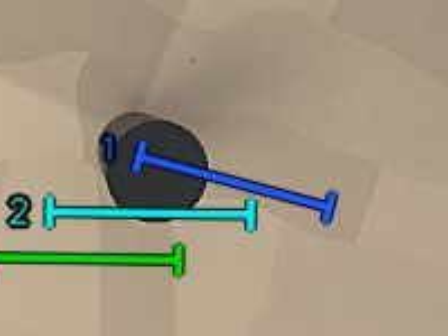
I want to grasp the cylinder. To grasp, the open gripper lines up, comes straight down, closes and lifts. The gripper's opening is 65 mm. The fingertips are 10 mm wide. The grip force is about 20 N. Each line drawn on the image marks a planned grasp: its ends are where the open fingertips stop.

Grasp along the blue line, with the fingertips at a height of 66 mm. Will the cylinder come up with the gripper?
No
